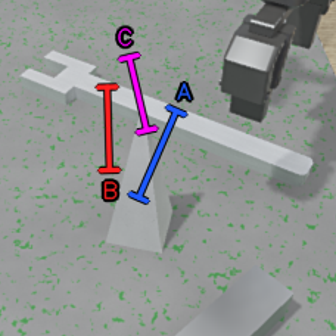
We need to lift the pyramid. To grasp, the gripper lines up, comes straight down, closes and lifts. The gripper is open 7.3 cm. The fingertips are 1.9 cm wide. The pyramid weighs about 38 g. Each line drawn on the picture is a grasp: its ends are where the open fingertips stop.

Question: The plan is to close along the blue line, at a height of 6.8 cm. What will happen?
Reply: It's held firmly, and lifts cleanly.
